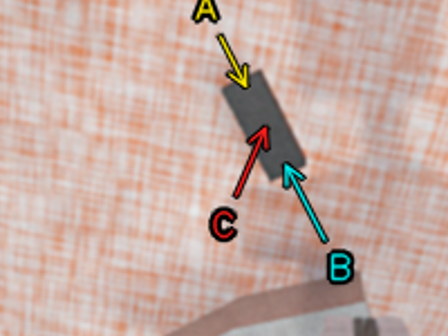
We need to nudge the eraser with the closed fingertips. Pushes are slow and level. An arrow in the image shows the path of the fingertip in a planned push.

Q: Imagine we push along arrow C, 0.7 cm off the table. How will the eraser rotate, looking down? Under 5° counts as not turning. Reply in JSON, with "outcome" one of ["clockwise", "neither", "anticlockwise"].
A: {"outcome": "anticlockwise"}
